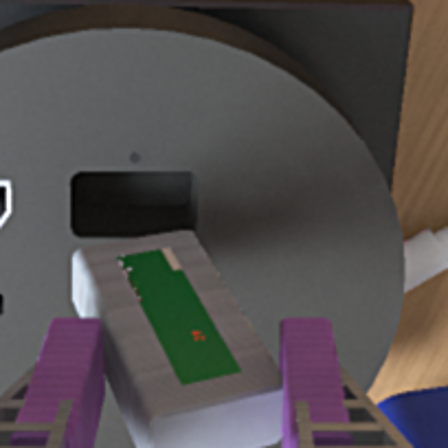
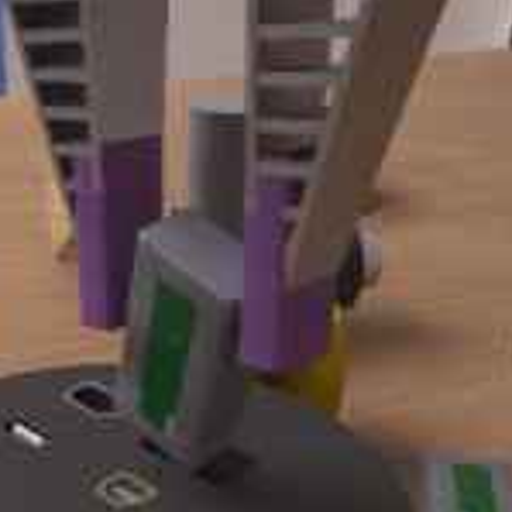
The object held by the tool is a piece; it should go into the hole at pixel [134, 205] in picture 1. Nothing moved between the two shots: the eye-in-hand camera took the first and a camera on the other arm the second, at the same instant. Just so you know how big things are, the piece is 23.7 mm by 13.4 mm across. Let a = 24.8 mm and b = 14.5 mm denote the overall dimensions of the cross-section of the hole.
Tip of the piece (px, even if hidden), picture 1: (133, 265)
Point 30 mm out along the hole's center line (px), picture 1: (138, 283)
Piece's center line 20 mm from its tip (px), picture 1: (168, 332)
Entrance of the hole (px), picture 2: (198, 452)
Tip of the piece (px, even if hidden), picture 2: (172, 426)
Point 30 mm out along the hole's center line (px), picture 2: (207, 323)
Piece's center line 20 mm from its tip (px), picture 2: (188, 355)
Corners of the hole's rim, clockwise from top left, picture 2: (134, 442), (180, 420), (264, 463), (218, 488)
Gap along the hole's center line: 0.9 cm
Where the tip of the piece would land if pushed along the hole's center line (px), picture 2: (170, 465)
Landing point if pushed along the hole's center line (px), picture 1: (131, 241)
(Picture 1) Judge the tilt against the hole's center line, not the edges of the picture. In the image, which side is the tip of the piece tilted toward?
Left
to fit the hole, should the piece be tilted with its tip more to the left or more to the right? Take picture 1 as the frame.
right
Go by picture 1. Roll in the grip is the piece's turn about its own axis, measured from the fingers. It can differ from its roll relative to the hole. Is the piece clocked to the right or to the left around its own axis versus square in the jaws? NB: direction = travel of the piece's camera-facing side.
Right
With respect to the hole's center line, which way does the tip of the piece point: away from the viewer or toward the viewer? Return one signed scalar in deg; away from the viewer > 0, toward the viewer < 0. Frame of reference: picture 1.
-10
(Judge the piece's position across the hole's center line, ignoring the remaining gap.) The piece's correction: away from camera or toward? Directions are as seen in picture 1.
Toward the camera.
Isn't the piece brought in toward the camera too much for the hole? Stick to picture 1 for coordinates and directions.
No
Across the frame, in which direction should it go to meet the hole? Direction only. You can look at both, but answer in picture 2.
right
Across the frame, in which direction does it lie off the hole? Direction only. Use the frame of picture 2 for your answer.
left
